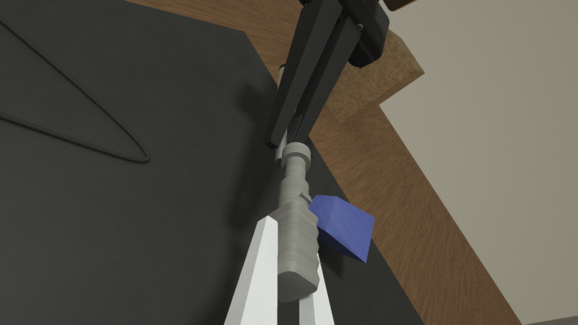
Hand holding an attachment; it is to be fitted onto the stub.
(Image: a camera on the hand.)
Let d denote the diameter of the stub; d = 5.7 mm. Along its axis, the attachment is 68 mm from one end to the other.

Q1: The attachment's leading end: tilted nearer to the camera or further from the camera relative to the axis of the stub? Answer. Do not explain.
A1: further
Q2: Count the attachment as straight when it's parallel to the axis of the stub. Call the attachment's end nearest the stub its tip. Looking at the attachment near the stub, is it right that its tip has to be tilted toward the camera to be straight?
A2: Yes
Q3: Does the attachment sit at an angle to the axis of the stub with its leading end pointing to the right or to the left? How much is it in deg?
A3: 3° right
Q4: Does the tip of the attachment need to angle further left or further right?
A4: Further left
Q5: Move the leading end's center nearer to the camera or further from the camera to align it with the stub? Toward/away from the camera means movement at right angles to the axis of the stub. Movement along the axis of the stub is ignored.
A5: further
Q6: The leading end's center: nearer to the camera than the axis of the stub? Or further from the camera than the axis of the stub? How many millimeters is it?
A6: 7 mm nearer
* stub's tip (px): [280, 162]
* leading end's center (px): [296, 153]
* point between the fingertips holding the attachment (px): [288, 234]
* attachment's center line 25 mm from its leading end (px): [294, 189]
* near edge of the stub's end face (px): [280, 158]
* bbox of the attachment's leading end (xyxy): [282, 141, 310, 164]
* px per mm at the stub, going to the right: 2.0
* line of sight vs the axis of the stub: 41°
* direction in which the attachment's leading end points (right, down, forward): [0.06, -0.61, 0.79]
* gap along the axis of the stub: 1 mm
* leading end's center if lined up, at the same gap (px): [280, 164]
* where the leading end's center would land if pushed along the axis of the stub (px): [296, 151]
